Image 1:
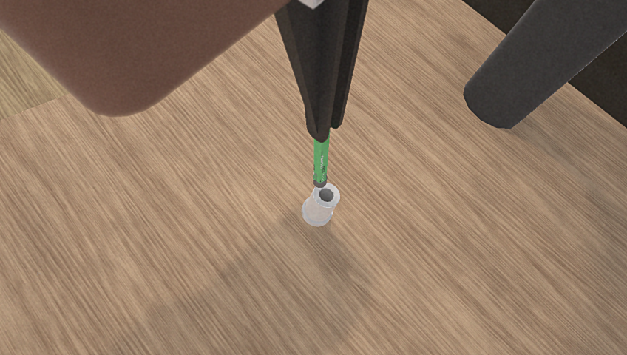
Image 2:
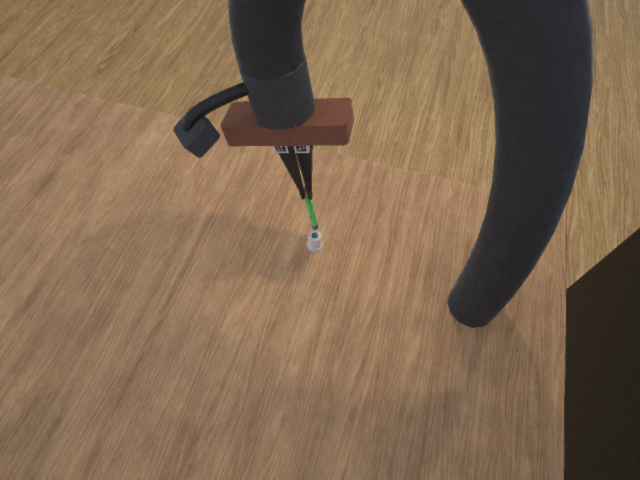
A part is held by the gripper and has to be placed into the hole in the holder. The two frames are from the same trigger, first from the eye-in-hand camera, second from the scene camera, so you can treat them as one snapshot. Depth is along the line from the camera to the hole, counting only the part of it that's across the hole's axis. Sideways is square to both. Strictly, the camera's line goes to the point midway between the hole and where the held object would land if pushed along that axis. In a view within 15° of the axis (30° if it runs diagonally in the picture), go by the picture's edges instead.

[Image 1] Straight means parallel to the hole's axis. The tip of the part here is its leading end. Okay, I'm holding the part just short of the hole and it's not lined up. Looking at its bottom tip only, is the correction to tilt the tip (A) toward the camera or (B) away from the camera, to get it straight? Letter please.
A
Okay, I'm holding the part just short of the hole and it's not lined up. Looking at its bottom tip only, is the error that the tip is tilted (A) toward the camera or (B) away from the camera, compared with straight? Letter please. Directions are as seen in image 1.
B
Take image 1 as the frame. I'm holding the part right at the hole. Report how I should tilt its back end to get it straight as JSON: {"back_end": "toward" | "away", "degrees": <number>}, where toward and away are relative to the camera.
{"back_end": "away", "degrees": 10}
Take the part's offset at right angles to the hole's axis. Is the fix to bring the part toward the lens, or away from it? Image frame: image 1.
Toward the lens, 1.5 mm.
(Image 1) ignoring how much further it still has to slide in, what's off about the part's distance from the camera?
it's too far
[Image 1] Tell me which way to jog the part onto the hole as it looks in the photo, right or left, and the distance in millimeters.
Right, 8.2 millimeters
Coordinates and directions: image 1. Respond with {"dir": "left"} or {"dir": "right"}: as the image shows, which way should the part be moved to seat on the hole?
{"dir": "right"}
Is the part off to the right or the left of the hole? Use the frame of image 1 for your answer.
It's off to the left.
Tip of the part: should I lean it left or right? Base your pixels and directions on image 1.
Left.
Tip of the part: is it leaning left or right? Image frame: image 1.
Right.
